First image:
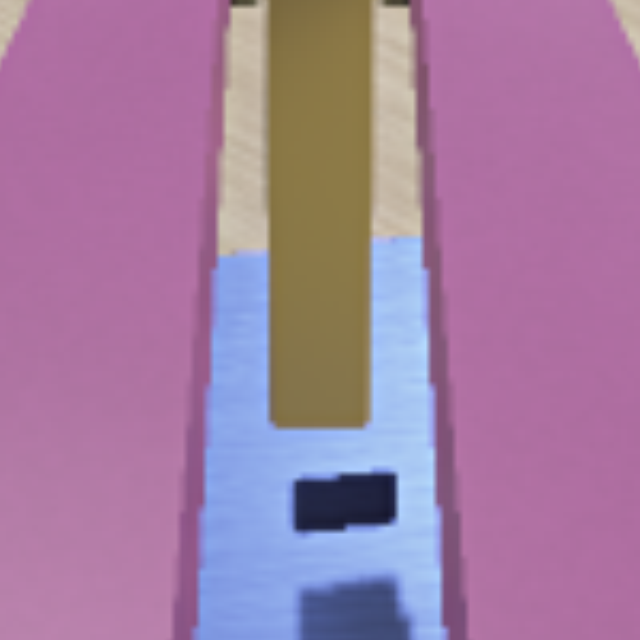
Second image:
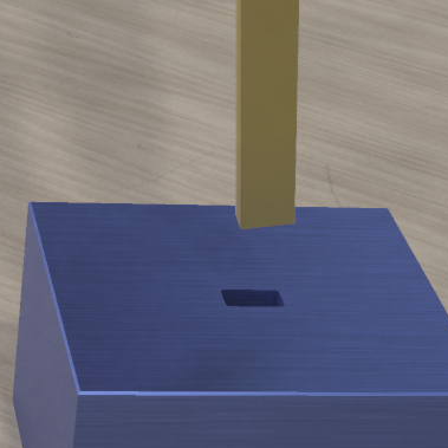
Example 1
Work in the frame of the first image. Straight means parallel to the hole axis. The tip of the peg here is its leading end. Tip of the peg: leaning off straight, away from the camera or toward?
Toward
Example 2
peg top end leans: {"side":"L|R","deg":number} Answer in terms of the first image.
{"side":"R","deg":9.2}
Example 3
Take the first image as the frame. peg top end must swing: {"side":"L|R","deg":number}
{"side":"L","deg":9.2}
